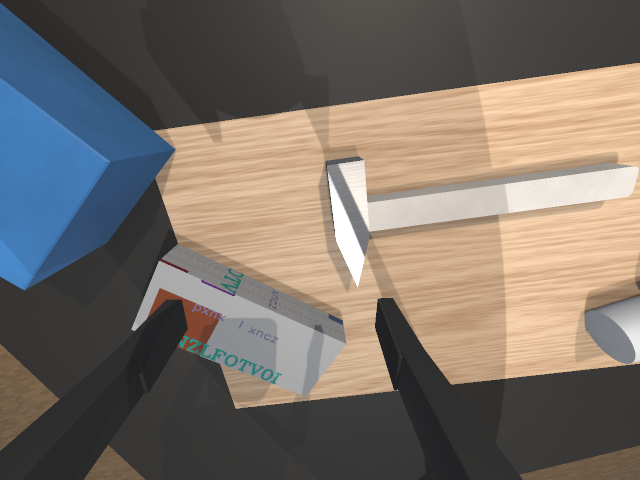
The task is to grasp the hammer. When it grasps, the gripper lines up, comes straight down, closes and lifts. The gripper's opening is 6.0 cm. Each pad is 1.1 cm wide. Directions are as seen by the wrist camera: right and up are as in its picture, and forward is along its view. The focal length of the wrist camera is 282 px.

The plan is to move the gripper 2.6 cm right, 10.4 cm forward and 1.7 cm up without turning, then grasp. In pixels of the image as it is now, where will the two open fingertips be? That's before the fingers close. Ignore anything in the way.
(296, 248) and (384, 248)

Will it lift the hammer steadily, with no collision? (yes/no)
yes
